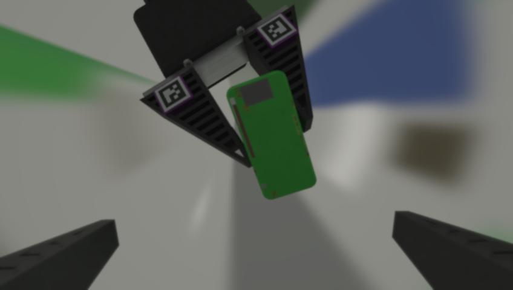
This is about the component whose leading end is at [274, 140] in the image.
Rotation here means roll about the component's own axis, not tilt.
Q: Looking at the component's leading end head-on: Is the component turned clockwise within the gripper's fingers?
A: Yes

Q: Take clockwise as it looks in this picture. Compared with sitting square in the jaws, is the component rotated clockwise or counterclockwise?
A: Clockwise

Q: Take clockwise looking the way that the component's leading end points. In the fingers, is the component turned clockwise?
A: No

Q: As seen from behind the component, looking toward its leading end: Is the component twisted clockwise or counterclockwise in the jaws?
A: Counterclockwise
